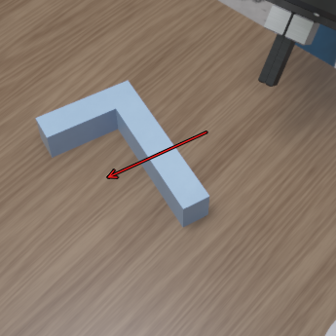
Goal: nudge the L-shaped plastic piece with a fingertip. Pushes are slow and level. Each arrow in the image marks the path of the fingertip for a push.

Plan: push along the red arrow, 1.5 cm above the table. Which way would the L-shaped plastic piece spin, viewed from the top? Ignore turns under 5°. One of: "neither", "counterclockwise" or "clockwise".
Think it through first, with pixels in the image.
The push goes from (206, 132) to (108, 177).
In the image, it goes mostly left.
The center of mass is at (129, 141).
The push's line passes below the center of mass.
Pushing left, below the center of mass, turns it clockwise.
Answer: clockwise
